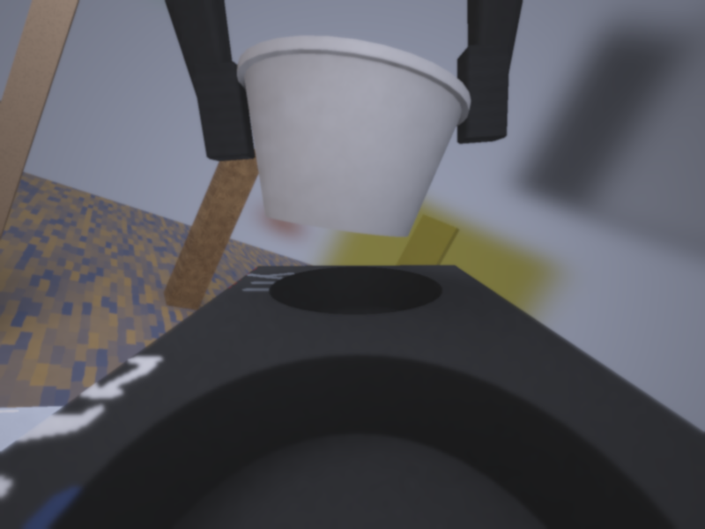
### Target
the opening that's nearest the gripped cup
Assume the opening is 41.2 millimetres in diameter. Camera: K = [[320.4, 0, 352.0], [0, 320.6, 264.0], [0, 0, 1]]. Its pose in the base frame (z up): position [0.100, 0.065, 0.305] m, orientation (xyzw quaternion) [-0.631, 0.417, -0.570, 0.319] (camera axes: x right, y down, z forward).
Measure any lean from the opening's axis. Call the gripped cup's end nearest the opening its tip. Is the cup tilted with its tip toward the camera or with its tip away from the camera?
It's tilted 2° with its tip toward the camera.
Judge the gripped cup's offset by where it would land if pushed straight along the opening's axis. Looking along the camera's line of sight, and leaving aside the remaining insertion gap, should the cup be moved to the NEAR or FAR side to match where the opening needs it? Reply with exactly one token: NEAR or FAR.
NEAR
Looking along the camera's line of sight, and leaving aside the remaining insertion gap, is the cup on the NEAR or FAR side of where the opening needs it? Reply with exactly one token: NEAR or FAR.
FAR
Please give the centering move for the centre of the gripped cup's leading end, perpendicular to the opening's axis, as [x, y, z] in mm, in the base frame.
[-7.1, -4.1, 1.8]
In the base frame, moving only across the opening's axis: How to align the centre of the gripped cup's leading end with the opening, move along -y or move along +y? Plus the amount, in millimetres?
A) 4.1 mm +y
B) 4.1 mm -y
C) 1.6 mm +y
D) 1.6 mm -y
B
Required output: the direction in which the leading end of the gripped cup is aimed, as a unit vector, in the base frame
[0.00, -0.32, -0.95]
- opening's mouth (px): (355, 284)
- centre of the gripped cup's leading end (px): (337, 225)
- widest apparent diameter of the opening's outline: 172 px
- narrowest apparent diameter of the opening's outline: 48 px
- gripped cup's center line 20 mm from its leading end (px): (348, 144)
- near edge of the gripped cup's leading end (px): (335, 229)
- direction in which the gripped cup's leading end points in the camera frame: [-0.14, 0.98, 0.17]
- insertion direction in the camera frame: [0.01, 0.98, 0.21]
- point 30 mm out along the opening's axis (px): (355, 155)
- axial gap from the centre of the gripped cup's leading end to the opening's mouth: 13.9 mm
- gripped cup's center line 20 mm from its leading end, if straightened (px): (336, 143)
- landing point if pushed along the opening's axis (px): (338, 277)
